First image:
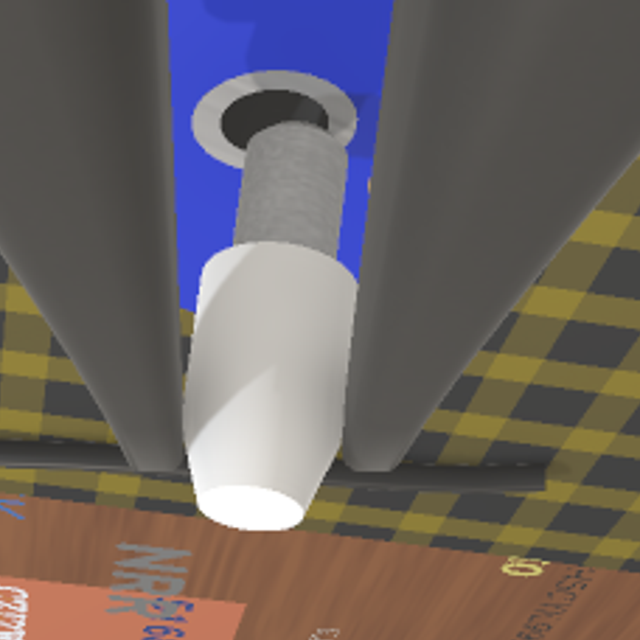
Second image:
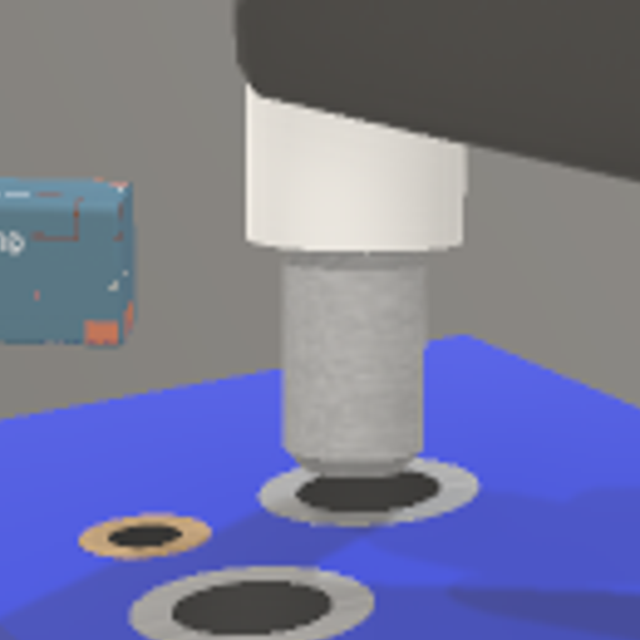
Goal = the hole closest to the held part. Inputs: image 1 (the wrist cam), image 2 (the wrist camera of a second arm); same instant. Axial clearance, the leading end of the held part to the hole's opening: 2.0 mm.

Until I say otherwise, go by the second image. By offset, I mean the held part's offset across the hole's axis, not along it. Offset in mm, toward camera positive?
1.9 mm
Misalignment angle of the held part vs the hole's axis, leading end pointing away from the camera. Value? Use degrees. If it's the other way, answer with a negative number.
-6
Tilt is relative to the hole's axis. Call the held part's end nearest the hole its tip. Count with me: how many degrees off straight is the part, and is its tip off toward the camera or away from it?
6 degrees, toward the camera.
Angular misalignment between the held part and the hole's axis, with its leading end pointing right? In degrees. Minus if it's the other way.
-4
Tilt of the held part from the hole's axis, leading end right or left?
left
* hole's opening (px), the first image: (274, 123)
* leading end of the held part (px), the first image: (298, 143)
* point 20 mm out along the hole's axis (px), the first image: (276, 330)
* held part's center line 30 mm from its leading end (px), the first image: (257, 458)
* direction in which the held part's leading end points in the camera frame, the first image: [0.12, -0.95, 0.27]
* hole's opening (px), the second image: (368, 490)
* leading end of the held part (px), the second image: (352, 469)
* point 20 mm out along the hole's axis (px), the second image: (352, 169)
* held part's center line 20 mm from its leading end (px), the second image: (355, 136)
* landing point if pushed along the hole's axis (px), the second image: (354, 500)
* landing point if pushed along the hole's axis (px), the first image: (298, 123)
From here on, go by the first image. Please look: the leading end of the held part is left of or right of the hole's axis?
right
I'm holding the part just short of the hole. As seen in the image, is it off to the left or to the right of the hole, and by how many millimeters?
To the right, 2.1 mm
